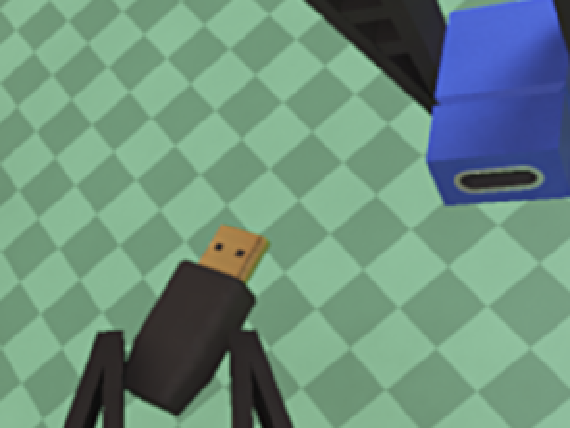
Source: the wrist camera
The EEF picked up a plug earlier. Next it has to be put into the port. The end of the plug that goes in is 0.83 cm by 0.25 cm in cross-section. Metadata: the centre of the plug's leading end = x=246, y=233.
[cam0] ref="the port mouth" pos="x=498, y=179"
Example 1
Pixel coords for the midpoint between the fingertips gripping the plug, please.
x=177, y=342

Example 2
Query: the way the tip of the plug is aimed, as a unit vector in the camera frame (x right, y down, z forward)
[0.49, -0.86, 0.15]

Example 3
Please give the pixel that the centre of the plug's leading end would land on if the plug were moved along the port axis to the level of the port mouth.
x=252, y=206

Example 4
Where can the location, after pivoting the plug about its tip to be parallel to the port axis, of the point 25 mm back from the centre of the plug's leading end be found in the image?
x=205, y=407

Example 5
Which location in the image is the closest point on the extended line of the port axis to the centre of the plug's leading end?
x=494, y=209

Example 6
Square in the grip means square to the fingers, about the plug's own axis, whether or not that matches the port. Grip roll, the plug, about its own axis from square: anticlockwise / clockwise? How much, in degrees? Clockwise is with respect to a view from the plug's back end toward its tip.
Anticlockwise, 34 degrees

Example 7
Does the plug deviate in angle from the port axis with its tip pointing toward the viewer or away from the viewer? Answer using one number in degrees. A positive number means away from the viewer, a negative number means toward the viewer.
-11

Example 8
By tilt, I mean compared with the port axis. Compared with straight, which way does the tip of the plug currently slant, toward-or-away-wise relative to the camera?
Toward the camera

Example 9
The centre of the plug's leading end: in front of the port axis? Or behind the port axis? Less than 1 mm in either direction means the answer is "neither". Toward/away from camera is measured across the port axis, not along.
Behind

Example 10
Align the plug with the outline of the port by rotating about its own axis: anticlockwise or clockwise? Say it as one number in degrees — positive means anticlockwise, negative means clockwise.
-2

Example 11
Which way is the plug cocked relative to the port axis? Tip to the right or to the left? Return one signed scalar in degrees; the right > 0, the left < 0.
18
